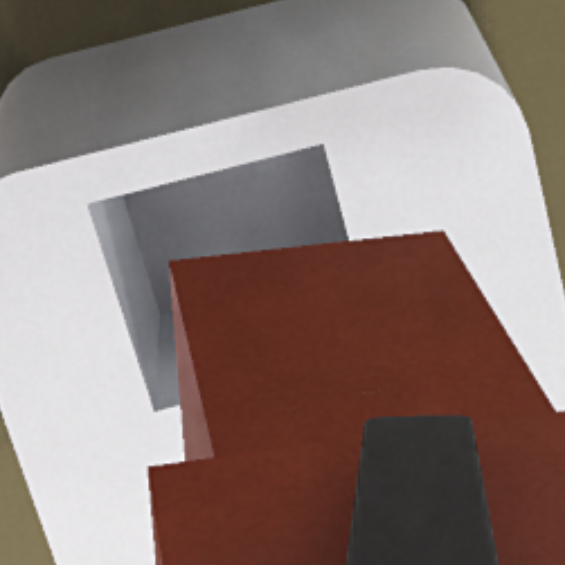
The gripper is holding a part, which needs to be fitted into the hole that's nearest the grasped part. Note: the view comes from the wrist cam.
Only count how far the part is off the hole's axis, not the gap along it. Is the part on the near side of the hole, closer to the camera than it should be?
Yes

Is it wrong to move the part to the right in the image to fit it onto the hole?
Yes

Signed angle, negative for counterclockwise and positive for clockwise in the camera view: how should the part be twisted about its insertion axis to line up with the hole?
-12°

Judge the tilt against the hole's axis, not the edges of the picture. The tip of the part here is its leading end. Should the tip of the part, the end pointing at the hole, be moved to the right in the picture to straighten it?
Yes

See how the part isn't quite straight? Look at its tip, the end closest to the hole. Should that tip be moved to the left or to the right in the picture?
Right

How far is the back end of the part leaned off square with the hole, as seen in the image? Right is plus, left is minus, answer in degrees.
7°
